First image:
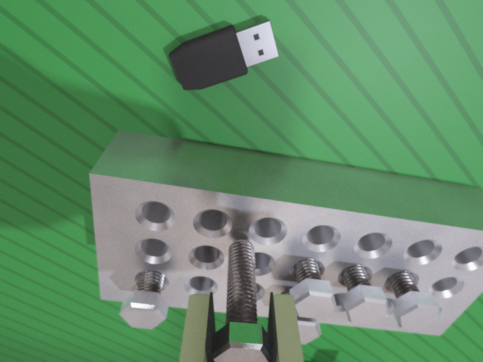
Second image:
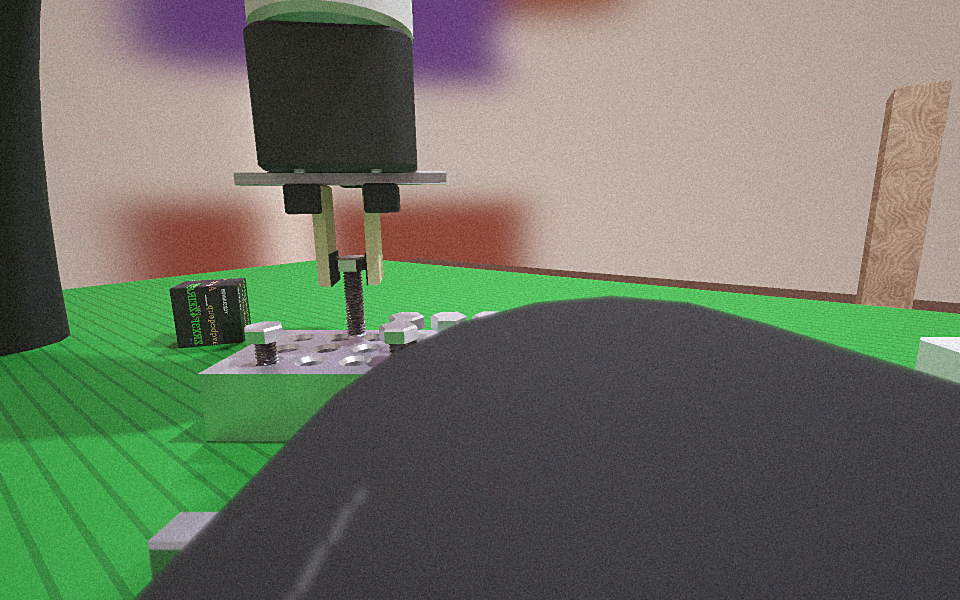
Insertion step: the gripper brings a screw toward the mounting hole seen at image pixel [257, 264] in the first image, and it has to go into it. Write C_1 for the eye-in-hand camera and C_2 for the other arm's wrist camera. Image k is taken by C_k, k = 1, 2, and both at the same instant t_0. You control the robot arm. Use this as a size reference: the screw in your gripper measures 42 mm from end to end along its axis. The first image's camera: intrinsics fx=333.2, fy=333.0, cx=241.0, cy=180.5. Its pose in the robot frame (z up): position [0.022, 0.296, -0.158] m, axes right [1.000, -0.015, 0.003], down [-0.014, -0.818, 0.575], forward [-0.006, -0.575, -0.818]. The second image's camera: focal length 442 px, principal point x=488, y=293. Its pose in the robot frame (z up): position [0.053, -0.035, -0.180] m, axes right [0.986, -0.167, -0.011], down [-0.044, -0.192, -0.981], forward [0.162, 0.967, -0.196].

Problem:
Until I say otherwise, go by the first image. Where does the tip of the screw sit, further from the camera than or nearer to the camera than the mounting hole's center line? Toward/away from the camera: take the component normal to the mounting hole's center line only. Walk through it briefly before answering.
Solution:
The first image: leading end at x=241, y=248, mounting hole at x=257, y=264
The second image: leading end at x=356, y=334, mounting hole at x=367, y=348
Let g be the gap along the axis, d the offset away from the first image's camera, and s the offset to the right in the first image
s ≈ -6.2 mm
In the first image it looks -6.2 mm out along the axis: 0.76 g + 0.65 d + 0.02 s = -6.2
In the second image it looks 7.8 mm out along the axis: 0.95 g - 0.3 d - 0.03 s = 7.8
Solving: g = 3.7 mm, d = -13.7 mm
Answer: Nearer
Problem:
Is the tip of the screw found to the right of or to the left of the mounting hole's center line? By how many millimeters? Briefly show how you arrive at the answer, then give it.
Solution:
Leading end at x=241, y=248, mounting hole at x=257, y=264
Gap along the axis ≈ 3.7 mm
Pushed straight in, it lands at x=241, y=241
Its miss has a component of 15.4 px to the left
Scale that way ≈ 2.51 px/mm
Offset = 15.4 / 2.51 = 6.1 mm
Answer: Left, 6.1 mm
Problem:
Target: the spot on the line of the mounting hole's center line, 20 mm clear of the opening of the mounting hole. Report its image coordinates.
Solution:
x=259, y=307
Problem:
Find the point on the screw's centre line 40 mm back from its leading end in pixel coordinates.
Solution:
x=241, y=353
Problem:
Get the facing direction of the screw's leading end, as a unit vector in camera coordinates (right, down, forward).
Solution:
[0.00, -0.57, 0.82]
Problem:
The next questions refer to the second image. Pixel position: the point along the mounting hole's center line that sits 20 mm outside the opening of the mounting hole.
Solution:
x=364, y=310
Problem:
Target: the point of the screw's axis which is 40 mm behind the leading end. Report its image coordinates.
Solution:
x=351, y=260
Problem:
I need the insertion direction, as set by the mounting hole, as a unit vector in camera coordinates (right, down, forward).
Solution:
[0.01, 0.98, 0.20]
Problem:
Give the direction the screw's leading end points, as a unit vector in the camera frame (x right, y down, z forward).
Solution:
[0.01, 0.98, 0.20]
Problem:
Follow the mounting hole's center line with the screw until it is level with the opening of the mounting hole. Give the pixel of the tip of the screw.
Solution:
x=357, y=341
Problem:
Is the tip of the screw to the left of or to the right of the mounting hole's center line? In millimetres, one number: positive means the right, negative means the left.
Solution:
-4.7
